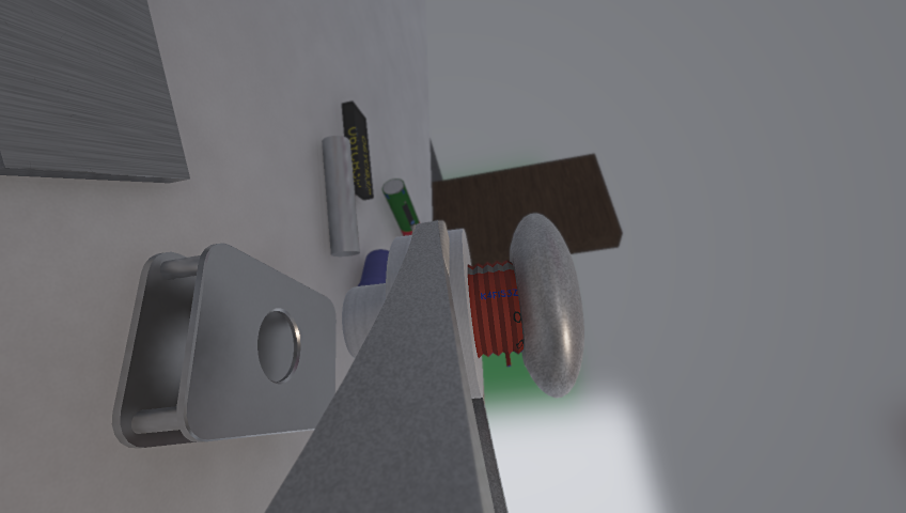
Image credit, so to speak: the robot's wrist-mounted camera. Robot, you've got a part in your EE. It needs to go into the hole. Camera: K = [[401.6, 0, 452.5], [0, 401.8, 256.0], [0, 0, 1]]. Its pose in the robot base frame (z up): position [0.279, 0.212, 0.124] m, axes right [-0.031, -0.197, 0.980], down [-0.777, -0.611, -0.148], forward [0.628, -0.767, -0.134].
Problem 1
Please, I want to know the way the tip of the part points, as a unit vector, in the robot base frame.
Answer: [-0.01, 0.05, -1.00]

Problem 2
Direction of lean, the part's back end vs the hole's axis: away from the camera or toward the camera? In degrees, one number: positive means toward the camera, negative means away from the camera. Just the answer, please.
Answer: -3

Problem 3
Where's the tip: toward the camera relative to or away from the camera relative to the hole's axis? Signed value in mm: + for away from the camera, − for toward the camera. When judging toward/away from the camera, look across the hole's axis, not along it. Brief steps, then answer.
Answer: Tip at (355, 323), hole at (280, 345)
Gap along the axis ≈ 25.4 mm
Pushed straight in, it lands at (273, 334)
Its miss has a component of 7.2 px toward the camera
Scale that way ≈ 1.97 px/mm
Offset = 7.2 / 1.97 = 3.7 mm
Final answer: -3.7

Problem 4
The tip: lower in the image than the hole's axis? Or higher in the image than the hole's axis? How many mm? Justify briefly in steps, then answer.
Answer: Tip at (355, 323), hole at (280, 345)
Gap along the axis ≈ 25.4 mm
Pushed straight in, it lands at (273, 334)
Its miss has a component of 12.2 px up in the image
Scale that way ≈ 3.41 px/mm
Offset = 12.2 / 3.41 = 3.6 mm
Final answer: 3.6 mm higher

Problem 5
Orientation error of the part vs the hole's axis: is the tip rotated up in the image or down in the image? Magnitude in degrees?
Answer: 1° up

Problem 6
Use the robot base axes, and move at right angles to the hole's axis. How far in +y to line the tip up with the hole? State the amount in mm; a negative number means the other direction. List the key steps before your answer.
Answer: Move down in the image ≈ 3.6 mm, along [-0.86, -0.51, 0.00]
Move away from the camera ≈ 3.6 mm, along [0.51, -0.86, 0.00]
y: 3.6 × -0.51 + 3.6 × -0.86 = -4.9 mm
Final answer: -4.9

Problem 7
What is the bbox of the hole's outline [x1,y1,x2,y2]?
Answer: [259, 310, 299, 381]

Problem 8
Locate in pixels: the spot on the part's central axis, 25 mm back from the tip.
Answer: (441, 313)

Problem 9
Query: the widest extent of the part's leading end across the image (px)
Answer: 69

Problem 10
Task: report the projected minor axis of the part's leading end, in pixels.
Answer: 24

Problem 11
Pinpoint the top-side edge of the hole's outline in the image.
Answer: (278, 310)

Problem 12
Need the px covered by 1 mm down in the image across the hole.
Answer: 3.4

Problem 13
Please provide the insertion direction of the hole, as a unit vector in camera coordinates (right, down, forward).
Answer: [-0.98, 0.15, 0.13]

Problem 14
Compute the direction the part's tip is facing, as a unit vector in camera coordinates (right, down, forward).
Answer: [-0.99, 0.12, 0.09]
